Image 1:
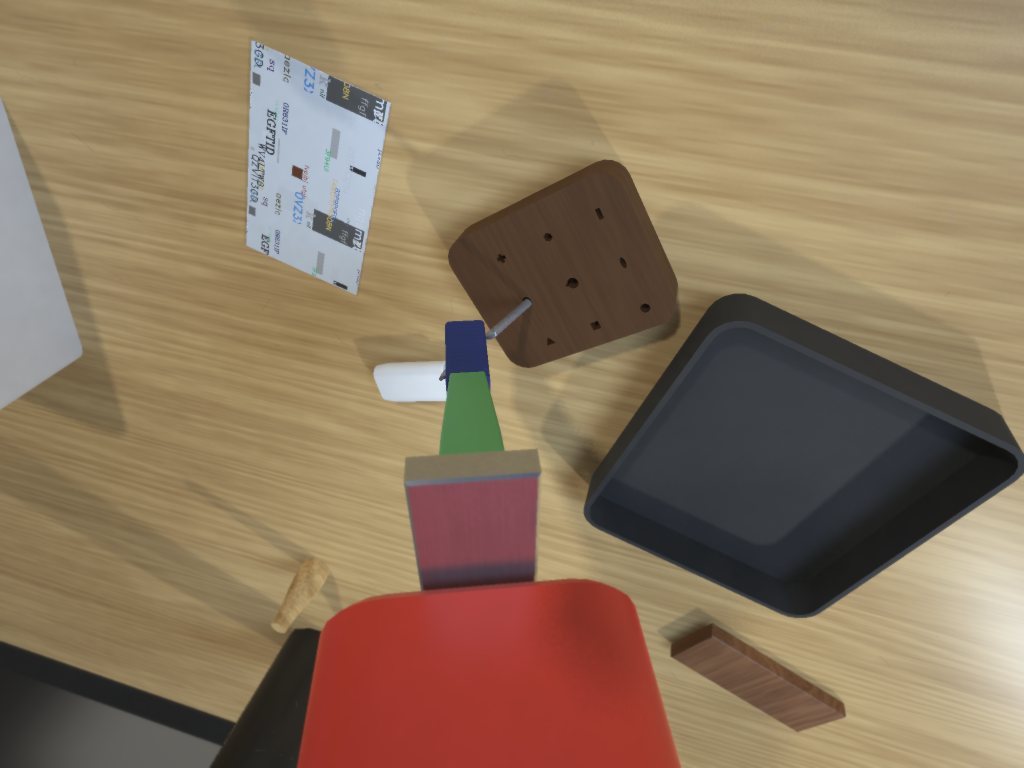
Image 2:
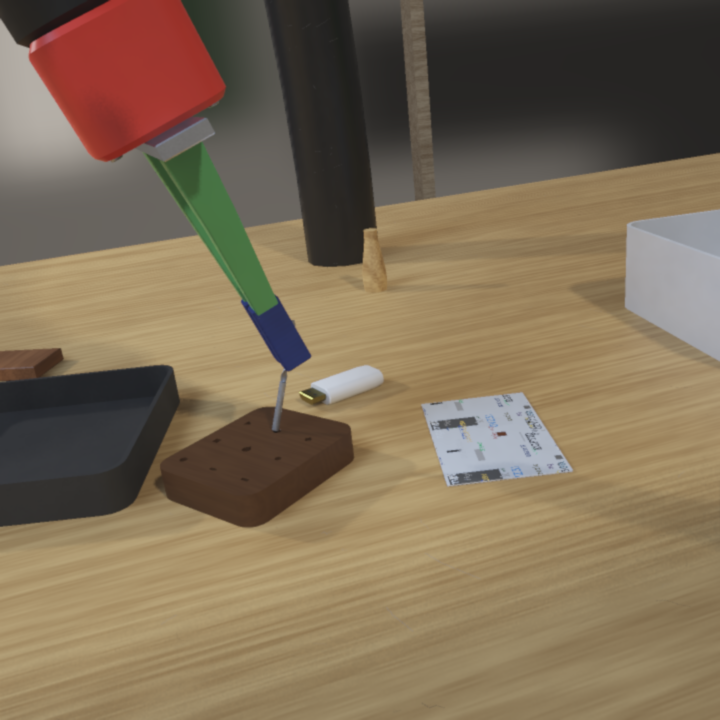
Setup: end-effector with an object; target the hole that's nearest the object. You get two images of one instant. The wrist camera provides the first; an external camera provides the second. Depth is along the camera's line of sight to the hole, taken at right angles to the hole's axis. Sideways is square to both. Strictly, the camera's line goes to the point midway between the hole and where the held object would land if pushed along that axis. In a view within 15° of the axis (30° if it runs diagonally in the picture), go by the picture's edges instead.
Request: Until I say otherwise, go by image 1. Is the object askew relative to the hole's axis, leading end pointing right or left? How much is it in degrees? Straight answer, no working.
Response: right, 15 degrees
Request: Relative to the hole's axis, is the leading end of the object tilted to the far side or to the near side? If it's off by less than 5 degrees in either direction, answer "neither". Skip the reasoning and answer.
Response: near side
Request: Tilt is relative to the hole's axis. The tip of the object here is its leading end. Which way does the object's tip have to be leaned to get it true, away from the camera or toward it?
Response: Away
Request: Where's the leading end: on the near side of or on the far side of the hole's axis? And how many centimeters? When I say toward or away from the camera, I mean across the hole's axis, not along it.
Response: near side, 0.05 cm
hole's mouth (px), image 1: [526, 301]
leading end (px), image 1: [528, 302]
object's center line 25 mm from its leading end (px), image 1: [490, 335]
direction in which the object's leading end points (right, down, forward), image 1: [0.56, -0.57, 0.60]
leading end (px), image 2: [275, 430]
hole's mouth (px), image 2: [277, 430]
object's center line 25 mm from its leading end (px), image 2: [283, 378]
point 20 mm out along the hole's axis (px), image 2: [271, 391]
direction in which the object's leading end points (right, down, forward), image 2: [-0.17, 0.97, 0.16]
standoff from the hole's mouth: 0.06 cm
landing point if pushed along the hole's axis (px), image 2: [275, 431]
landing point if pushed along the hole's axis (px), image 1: [528, 301]
